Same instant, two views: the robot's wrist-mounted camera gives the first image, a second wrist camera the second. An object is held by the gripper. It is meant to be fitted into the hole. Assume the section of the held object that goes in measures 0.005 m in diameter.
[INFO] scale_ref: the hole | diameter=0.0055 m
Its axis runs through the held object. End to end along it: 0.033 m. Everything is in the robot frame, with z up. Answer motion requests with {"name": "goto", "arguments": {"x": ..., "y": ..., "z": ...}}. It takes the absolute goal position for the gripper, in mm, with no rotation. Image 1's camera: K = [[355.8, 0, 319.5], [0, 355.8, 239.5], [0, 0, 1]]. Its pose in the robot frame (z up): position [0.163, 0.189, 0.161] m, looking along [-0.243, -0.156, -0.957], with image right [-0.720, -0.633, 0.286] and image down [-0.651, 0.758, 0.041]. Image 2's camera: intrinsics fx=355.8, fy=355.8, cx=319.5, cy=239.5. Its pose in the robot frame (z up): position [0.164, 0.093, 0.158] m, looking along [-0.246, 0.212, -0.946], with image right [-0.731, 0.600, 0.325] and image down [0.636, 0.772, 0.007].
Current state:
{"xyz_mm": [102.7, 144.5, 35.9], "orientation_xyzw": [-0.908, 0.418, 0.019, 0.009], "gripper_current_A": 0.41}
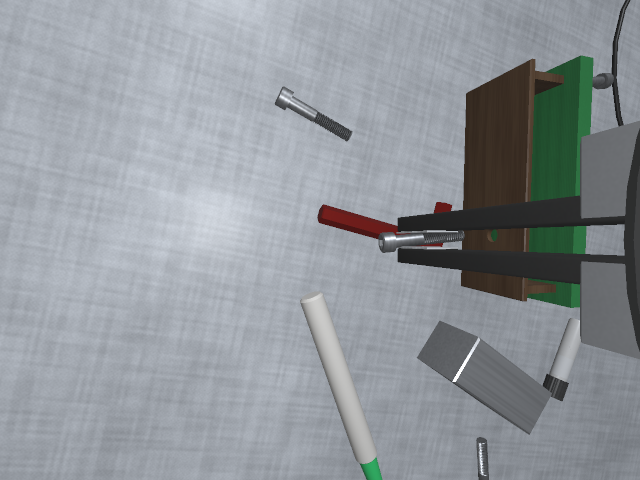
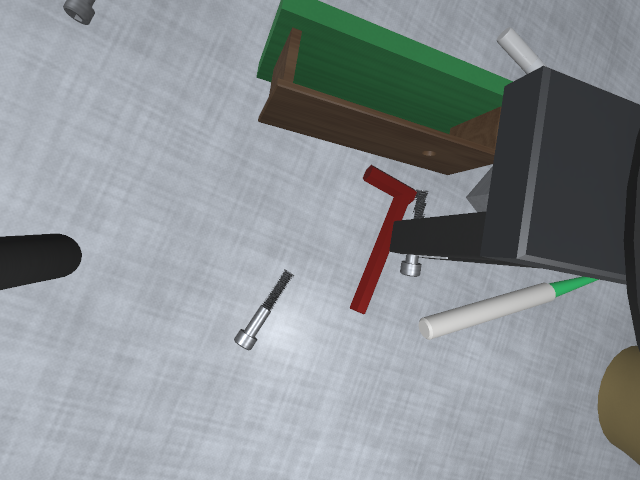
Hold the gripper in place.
{"name": "goto", "arguments": {"x": 102.7, "y": 144.5, "z": 35.9}}

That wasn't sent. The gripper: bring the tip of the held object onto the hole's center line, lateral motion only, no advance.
{"name": "goto", "arguments": {"x": 102.7, "y": 144.5, "z": 36.5}}
